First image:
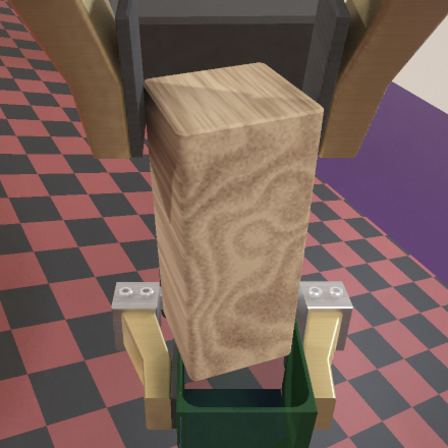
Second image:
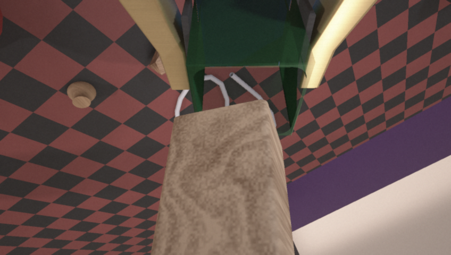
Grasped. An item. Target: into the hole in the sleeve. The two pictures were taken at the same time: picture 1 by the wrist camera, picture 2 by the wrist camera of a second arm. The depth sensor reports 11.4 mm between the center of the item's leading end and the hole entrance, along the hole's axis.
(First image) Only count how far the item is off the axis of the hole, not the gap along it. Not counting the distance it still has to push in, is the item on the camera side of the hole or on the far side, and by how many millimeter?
On the camera side, 1.0 mm.
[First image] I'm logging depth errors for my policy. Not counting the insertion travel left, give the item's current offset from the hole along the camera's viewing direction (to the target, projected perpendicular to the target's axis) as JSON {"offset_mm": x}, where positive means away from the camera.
{"offset_mm": -1.0}
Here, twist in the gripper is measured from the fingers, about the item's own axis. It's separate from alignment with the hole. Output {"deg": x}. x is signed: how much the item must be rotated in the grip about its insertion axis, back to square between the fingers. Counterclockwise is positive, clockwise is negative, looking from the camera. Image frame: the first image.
{"deg": -18}
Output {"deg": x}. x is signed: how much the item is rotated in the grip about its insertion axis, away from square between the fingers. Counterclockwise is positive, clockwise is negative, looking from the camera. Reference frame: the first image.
{"deg": 18}
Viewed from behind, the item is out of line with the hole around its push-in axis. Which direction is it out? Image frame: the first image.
Counterclockwise
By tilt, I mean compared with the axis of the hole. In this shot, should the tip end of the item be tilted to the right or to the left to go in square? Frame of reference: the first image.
It should be tilted to the left.
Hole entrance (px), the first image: (241, 355)
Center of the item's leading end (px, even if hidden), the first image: (223, 330)
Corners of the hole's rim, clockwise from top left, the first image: (182, 312), (291, 312), (312, 407), (180, 407)
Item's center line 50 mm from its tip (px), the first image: (225, 177)
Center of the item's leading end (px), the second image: (231, 133)
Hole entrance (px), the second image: (247, 106)
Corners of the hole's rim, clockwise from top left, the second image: (190, 68), (310, 66), (289, 134), (201, 135)
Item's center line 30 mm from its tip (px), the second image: (230, 228)
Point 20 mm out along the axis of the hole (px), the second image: (250, 156)
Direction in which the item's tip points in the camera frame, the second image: [0.02, -0.81, 0.58]
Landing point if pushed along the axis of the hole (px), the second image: (231, 107)
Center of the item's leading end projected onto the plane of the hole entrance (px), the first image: (222, 356)
